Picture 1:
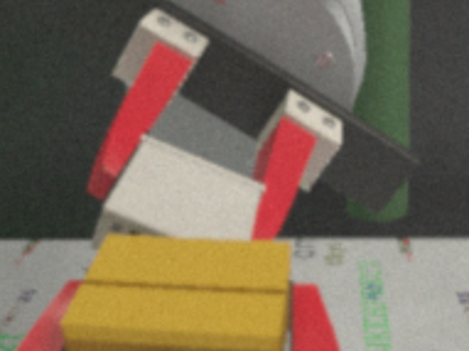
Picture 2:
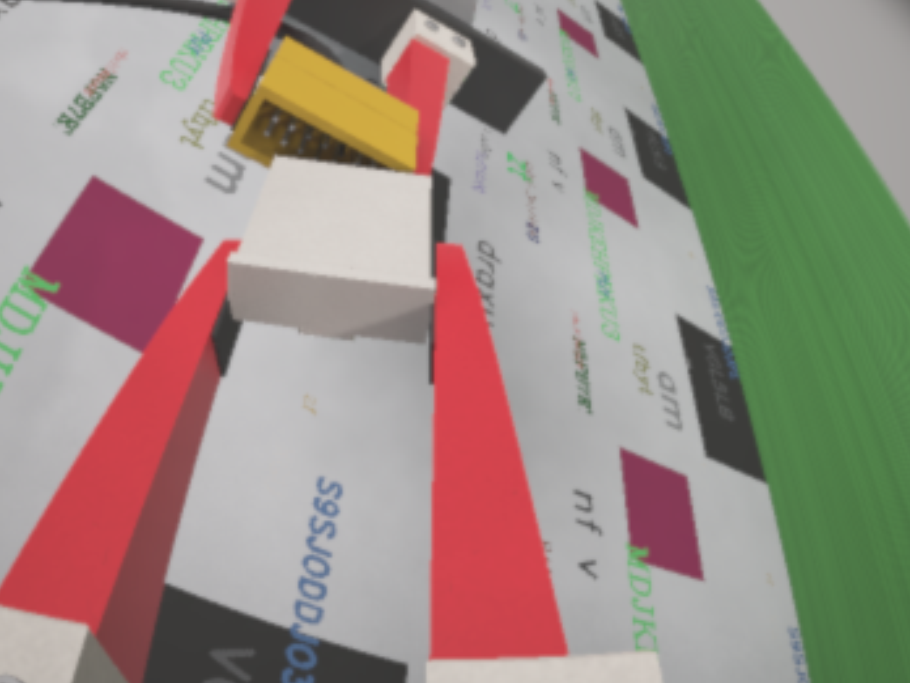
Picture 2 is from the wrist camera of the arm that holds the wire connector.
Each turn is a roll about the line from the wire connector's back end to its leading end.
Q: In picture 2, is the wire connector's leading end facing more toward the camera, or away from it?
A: away
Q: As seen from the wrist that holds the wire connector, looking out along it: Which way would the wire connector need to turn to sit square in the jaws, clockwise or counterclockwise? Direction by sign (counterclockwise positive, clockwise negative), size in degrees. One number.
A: 8
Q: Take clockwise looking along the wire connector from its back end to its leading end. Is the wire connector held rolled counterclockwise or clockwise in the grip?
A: clockwise
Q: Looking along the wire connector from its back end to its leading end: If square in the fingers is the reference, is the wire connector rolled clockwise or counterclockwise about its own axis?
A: clockwise
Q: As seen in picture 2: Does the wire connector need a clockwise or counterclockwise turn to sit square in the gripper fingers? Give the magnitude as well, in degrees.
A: counterclockwise, 8°
